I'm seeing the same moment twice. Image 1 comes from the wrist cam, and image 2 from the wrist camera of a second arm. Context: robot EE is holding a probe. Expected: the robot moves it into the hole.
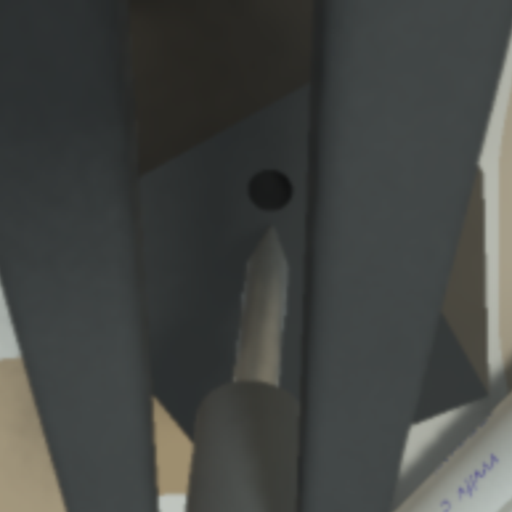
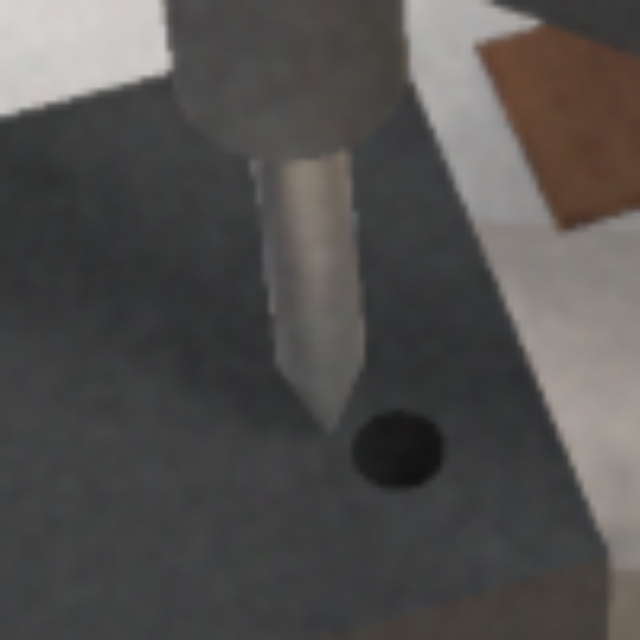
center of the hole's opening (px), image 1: (270, 190)
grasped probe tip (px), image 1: (271, 228)
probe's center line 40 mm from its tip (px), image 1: (245, 488)
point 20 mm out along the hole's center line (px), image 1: (257, 307)
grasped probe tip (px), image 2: (328, 427)
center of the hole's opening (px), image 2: (398, 450)
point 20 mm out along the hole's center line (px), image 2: (387, 230)
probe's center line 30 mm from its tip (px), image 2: (292, 80)
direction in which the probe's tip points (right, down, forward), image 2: [-0.01, 0.56, 0.83]
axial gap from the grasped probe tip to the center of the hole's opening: 1.5 mm
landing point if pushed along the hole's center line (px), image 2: (329, 442)
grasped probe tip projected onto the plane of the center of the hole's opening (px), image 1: (272, 220)

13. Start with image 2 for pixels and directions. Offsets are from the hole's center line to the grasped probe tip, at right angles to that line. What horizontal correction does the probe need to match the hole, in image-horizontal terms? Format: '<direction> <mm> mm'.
right 3.7 mm

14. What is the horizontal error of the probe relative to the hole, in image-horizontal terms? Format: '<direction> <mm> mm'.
left 3.7 mm

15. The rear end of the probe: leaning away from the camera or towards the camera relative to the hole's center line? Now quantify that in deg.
0°

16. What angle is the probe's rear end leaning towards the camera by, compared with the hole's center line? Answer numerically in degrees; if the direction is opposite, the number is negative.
0

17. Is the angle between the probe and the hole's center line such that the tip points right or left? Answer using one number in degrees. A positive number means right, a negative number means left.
1

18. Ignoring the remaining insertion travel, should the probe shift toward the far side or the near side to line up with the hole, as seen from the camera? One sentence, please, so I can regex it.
It should shift toward the near side.

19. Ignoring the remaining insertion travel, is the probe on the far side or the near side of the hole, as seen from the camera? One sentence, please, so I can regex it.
It is on the far side.
